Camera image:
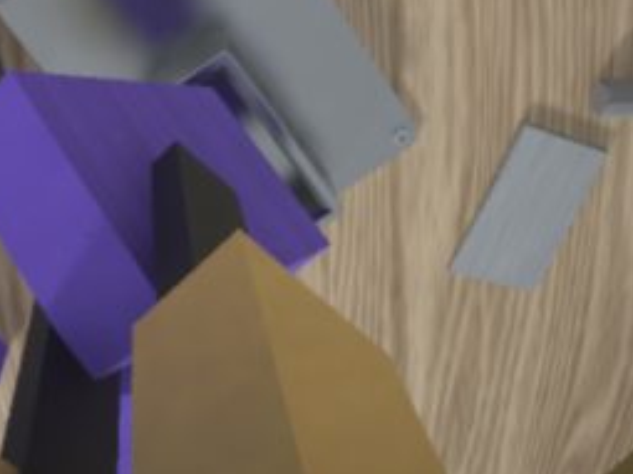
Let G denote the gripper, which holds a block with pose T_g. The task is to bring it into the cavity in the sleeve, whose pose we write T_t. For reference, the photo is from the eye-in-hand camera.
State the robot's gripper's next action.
Tilt the block's back end 23° to the right and 27° further from the camera, pivoting on its tip. Turn it 9° clockwise, as seen from its back end. Move the block 2 mm to the right and 3 mm further from the camera. Then guide it straight in.
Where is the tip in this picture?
[241, 188]
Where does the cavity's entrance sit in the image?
[243, 165]
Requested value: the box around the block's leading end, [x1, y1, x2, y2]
[158, 87, 331, 291]
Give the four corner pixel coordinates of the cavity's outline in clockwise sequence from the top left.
[158, 117], [222, 73], [323, 210], [262, 248]
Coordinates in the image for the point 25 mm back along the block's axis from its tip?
[198, 197]
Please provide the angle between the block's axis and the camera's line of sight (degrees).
23°
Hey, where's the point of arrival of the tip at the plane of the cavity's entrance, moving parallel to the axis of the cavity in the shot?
[236, 156]
